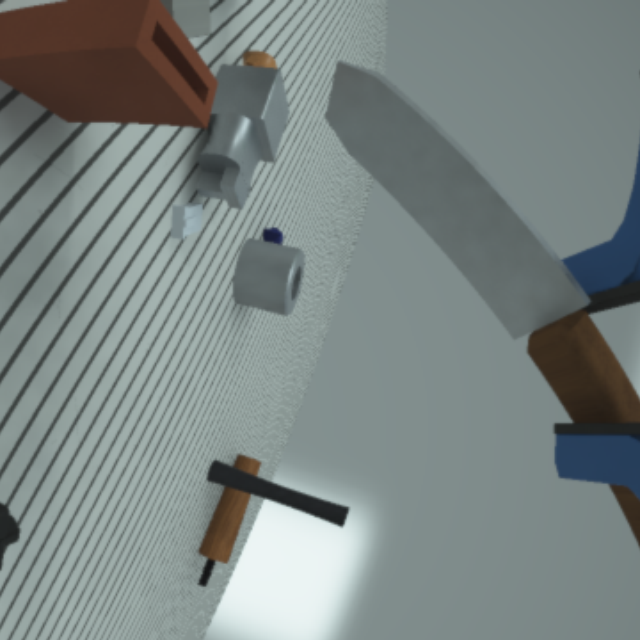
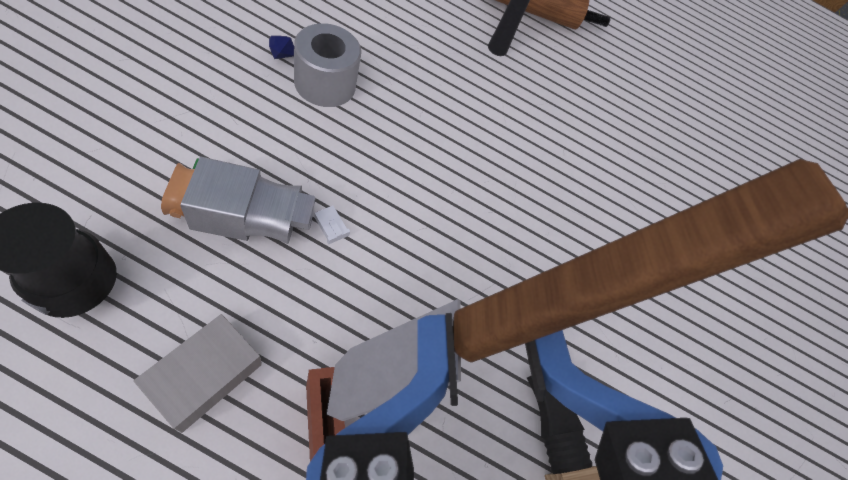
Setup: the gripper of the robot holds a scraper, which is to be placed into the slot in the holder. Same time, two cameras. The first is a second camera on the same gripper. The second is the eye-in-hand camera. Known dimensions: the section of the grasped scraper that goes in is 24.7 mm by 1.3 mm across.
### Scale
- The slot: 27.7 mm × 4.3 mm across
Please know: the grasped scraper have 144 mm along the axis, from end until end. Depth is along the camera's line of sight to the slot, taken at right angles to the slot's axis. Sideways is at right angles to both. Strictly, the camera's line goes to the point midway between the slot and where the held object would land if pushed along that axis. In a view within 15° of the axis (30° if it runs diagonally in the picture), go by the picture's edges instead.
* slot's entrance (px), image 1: [183, 66]
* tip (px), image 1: [331, 90]
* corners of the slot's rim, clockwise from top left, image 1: [156, 20], [208, 89], [204, 105], [151, 39]
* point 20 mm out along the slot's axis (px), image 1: [284, 73]
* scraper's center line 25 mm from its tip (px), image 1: [432, 182]
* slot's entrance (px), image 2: [327, 414]
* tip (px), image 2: [331, 389]
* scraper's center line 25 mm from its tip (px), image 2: [382, 368]
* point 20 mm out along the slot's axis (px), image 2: [331, 407]
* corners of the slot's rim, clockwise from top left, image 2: [319, 378], [330, 377], [336, 452], [324, 454]
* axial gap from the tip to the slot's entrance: 28.1 mm
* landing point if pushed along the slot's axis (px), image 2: [326, 401]
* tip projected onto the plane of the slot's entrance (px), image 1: [192, 77]
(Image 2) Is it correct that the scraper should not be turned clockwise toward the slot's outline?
Yes
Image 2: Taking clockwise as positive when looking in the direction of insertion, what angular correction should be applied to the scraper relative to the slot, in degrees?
-18°
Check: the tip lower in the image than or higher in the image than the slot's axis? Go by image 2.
higher
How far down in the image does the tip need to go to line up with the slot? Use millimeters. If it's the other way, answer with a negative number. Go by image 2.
4.7
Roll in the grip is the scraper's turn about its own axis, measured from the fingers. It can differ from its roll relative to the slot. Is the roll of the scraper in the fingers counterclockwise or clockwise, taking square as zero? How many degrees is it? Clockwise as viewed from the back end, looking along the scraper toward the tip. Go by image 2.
6° clockwise
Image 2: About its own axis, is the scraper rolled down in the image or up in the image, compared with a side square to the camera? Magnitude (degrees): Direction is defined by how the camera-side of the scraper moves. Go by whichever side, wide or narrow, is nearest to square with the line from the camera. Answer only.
35° up
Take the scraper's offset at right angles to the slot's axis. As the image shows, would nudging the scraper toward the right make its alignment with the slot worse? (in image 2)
No
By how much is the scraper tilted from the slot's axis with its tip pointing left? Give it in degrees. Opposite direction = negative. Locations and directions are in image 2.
33
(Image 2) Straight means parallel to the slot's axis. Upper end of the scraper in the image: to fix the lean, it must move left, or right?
left
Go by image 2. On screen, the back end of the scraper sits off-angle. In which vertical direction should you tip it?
Down
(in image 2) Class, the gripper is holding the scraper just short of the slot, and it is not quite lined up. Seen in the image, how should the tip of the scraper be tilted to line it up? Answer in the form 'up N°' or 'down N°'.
up 7°
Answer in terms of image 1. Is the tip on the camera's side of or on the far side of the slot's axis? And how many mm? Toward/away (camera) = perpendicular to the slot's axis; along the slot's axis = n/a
4.2 mm to the far side
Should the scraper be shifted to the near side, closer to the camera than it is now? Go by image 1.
Yes
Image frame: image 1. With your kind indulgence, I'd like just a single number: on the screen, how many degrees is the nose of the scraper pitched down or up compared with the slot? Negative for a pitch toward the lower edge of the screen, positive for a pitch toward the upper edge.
+31°
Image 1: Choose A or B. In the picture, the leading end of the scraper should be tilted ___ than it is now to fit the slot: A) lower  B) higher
A
